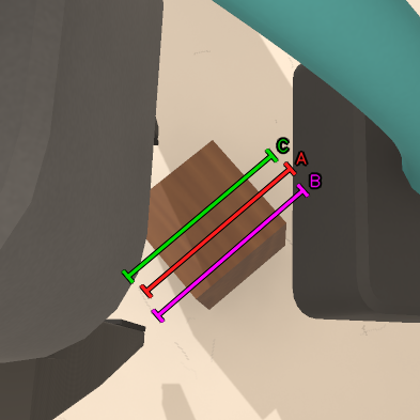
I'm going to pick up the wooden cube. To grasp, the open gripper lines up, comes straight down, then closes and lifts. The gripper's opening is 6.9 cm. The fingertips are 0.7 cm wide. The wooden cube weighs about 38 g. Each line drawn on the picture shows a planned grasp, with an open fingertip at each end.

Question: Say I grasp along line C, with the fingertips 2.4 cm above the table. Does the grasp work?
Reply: Yes
